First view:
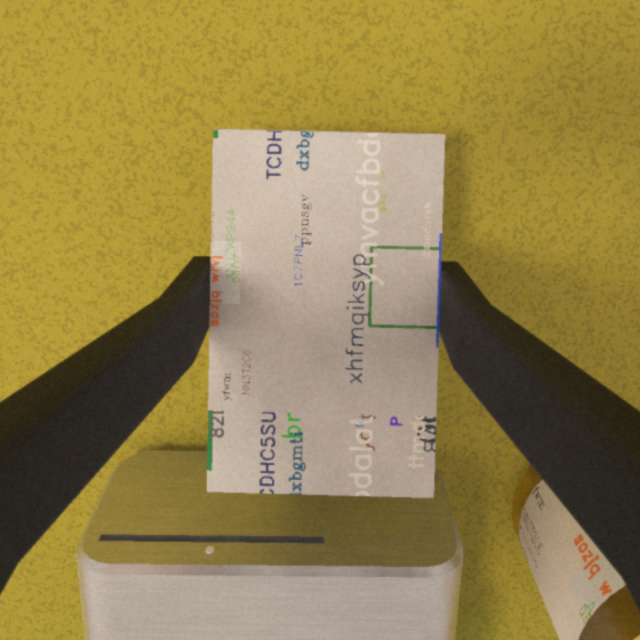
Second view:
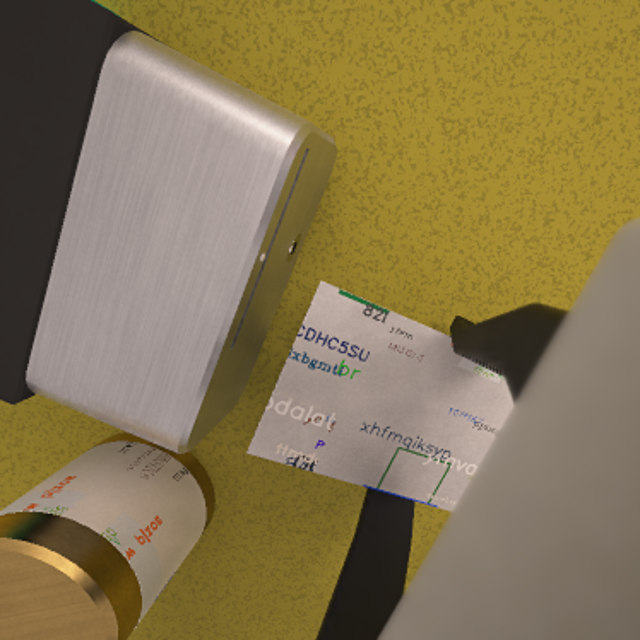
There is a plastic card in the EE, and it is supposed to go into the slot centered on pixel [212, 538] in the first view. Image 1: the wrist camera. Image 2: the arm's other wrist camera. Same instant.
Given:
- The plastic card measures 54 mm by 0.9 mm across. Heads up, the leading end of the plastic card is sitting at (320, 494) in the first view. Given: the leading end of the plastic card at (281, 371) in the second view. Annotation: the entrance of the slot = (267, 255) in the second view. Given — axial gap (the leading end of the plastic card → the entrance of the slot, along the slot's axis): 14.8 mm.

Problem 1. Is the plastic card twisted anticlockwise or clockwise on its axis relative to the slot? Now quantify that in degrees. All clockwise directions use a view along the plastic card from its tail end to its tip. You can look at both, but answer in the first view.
clockwise, 1°

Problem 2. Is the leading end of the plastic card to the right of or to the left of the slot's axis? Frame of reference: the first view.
right

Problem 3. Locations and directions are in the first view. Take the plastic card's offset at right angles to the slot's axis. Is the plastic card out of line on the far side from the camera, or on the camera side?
On the camera side, 4.1 mm.

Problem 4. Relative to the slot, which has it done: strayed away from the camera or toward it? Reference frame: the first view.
toward

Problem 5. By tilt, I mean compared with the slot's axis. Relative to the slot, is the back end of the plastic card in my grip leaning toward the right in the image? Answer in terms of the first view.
Yes

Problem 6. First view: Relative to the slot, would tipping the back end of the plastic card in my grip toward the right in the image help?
No

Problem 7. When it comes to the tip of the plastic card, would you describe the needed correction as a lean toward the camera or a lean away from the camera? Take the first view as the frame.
Away

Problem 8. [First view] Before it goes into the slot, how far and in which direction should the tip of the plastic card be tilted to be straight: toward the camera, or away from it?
15° away from the camera
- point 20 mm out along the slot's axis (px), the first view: (209, 469)
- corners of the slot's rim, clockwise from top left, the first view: (101, 534), (324, 536), (324, 543), (98, 541)
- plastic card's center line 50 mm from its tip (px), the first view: (325, 285)
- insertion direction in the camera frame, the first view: [-0.02, 0.96, 0.29]
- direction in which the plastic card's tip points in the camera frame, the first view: [-0.02, 1.00, 0.04]
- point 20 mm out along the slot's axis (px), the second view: (339, 290)
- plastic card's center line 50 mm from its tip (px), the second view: (440, 427)
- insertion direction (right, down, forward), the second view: [-0.90, -0.42, -0.14]
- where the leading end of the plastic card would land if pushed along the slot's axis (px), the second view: (229, 347)
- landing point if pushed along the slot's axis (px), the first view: (319, 545)

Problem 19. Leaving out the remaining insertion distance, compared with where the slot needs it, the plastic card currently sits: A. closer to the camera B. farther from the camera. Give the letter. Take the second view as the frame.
B

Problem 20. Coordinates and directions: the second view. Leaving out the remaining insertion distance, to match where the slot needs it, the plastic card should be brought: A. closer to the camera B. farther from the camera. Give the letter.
A

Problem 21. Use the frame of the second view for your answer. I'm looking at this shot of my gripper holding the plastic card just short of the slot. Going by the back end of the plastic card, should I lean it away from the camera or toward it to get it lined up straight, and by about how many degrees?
Toward the camera, 14°
